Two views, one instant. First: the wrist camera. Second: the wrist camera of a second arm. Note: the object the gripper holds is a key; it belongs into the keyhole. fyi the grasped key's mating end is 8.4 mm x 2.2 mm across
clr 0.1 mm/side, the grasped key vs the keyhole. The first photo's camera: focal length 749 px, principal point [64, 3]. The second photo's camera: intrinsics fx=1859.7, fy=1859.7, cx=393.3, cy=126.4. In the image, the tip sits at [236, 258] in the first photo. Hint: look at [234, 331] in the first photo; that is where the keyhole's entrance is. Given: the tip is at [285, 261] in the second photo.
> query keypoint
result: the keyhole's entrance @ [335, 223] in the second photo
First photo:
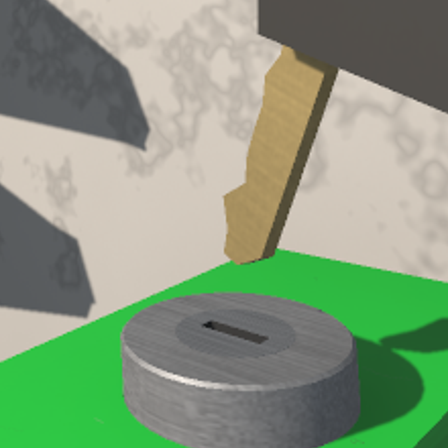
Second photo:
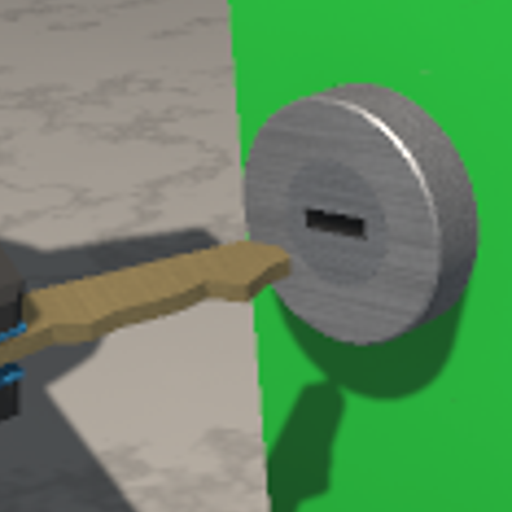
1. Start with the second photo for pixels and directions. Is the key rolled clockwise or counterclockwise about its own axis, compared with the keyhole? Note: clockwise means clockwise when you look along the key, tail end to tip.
Clockwise

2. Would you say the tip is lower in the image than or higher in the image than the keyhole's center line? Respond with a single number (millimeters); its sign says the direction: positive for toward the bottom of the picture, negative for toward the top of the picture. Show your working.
Tip at [285, 261], keyhole at [335, 223]
Gap along the axis ≈ 8.5 mm
Pushed straight in, it lands at [337, 238]
Its miss has a component of 14.6 px toward the bottom of the picture
Scale that way ≈ 9.25 px/mm
Offset = 14.6 / 9.25 = 1.6 mm
So: 1.6

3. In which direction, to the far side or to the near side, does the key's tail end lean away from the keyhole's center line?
Far side

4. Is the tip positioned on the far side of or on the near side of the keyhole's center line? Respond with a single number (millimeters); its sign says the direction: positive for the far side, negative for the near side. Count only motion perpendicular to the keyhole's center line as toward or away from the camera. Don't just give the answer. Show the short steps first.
The second photo: tip at [285, 261], keyhole at [335, 223]
The first photo: tip at [236, 258], keyhole at [234, 331]
Let g be the gap along the axis, d the offset away from the second photo's camera, and s the offset downward in the second photo
s ≈ 1.6 mm
In the second photo it looks 6.4 mm out along the axis: 0.7 g + 0.71 d = 6.4
In the first photo it looks 8.4 mm out along the axis: 0.93 g - 0.06 d + 0.37 s = 8.4
Solving: g = 8.4 mm, d = 0.7 mm
So: 0.7
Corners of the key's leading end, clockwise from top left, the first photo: [223, 252], [236, 251], [249, 263], [237, 265]
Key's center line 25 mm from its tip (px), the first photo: [298, 73]
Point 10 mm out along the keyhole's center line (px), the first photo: [229, 249]
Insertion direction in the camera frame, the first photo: [0.05, 1.00, -0.03]
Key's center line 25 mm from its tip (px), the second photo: [58, 318]
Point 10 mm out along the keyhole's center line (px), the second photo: [273, 249]
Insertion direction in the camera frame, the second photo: [0.62, -0.24, 0.75]
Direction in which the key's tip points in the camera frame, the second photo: [0.87, -0.20, 0.44]
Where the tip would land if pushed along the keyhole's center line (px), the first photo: [240, 327]

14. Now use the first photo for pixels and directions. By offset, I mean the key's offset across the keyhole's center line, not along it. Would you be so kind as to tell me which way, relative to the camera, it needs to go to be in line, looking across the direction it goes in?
Toward the camera

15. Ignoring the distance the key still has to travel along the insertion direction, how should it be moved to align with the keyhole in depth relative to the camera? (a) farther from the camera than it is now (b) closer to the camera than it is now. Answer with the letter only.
b
